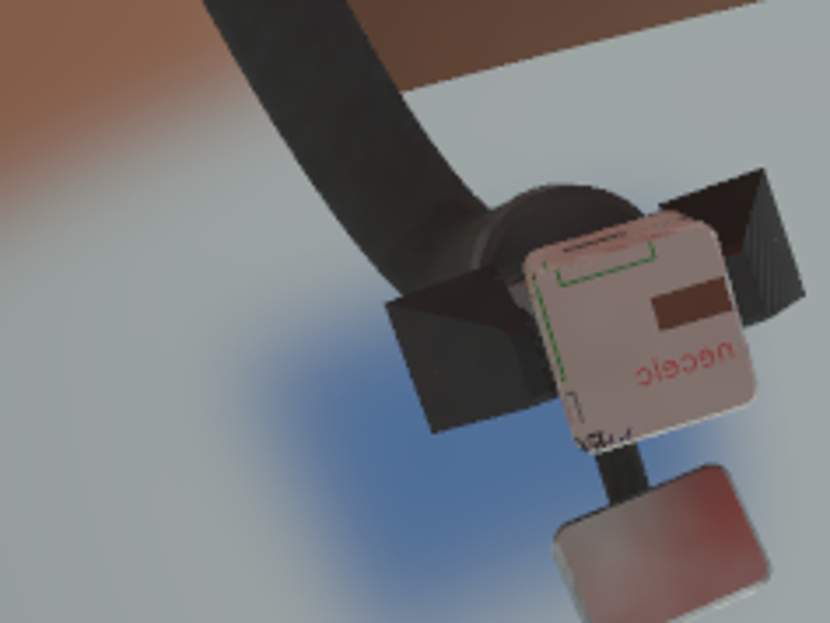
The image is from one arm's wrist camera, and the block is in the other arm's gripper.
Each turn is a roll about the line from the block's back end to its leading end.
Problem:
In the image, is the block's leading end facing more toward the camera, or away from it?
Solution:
Toward
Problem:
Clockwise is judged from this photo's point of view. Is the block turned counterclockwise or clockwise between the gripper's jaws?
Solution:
Clockwise
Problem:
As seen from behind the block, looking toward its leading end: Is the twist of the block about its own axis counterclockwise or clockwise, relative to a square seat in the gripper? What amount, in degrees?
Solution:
3° counterclockwise
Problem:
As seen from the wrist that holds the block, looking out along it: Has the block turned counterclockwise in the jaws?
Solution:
Yes
